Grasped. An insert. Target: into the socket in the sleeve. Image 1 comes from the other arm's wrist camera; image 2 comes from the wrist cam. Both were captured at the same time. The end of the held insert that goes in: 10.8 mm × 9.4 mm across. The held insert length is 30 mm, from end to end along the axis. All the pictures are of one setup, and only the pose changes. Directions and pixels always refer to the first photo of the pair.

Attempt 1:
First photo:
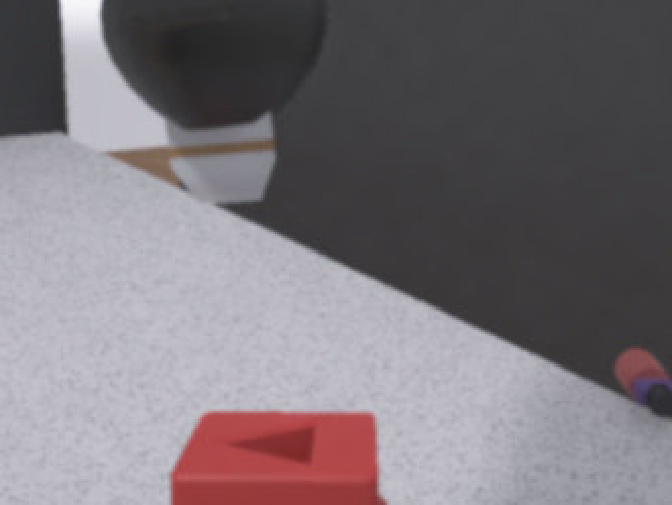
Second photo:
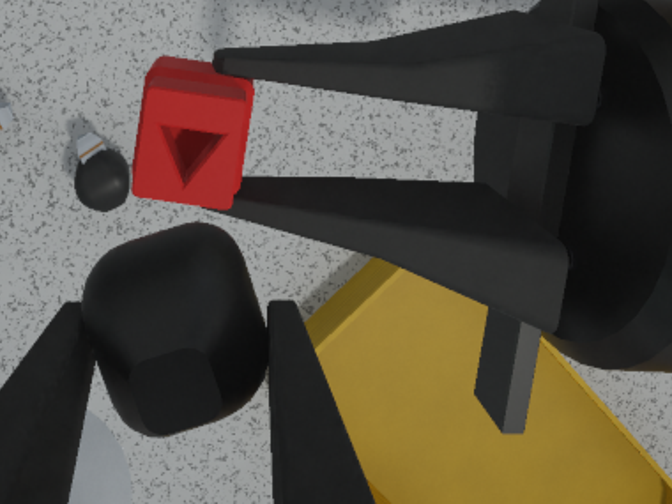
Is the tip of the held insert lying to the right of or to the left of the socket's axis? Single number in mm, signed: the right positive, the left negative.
-4.9

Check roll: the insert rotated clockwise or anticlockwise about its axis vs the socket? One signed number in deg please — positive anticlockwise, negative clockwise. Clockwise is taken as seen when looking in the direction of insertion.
25

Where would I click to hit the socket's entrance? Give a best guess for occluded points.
(281, 440)

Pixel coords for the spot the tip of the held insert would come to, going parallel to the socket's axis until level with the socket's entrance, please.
(236, 444)

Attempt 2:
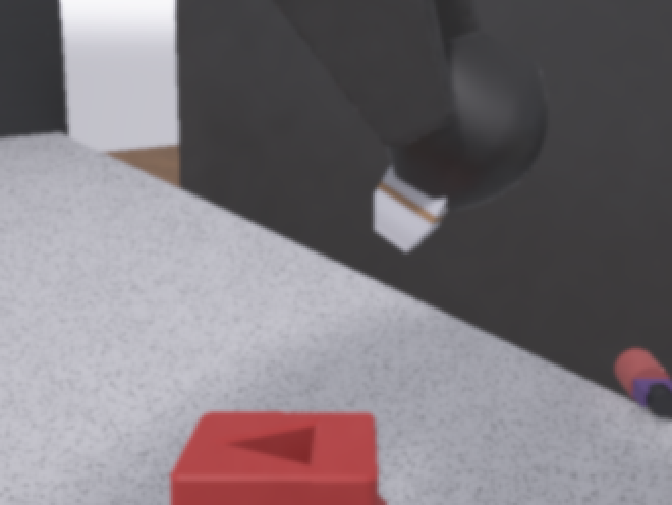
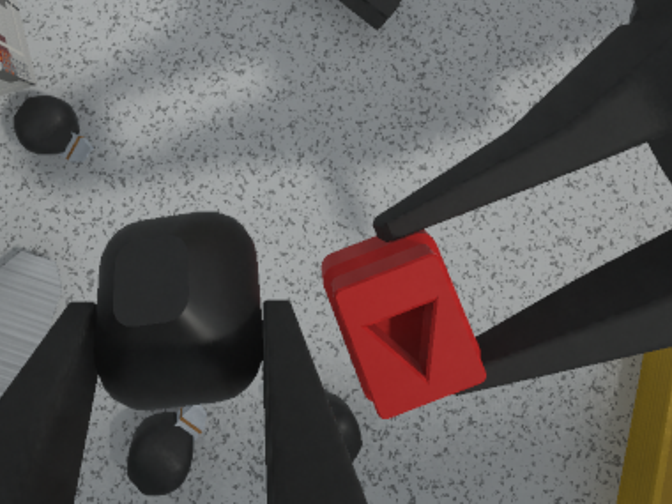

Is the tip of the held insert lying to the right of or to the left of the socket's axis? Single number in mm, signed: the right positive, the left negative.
14.2

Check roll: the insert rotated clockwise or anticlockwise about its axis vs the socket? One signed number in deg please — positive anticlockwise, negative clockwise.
-13

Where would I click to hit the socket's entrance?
(281, 440)

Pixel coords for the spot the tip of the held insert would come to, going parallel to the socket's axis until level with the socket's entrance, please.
(397, 369)

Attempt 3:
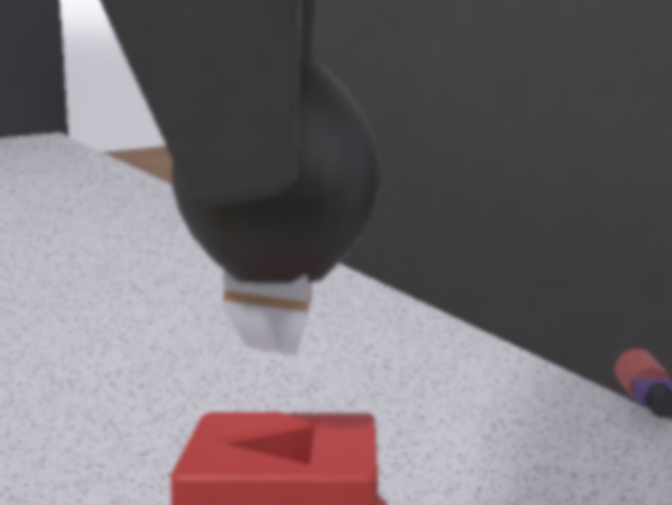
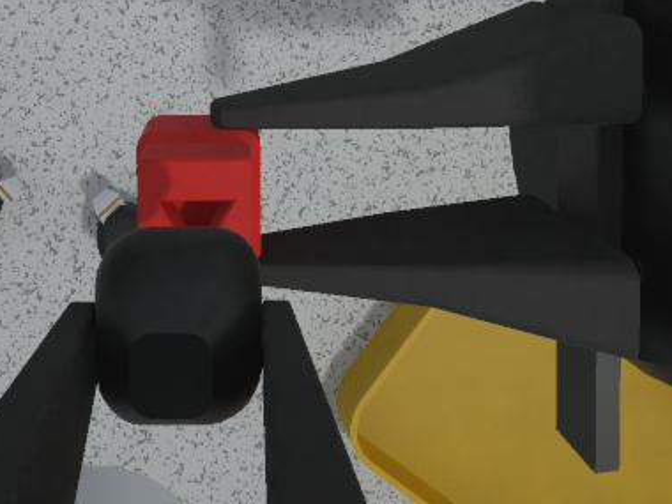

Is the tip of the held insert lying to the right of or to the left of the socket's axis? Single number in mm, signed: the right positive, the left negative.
0.0

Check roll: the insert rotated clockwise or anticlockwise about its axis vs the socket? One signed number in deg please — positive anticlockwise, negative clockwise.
0

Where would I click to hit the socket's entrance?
(281, 440)

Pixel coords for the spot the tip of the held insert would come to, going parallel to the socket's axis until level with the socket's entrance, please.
(281, 440)
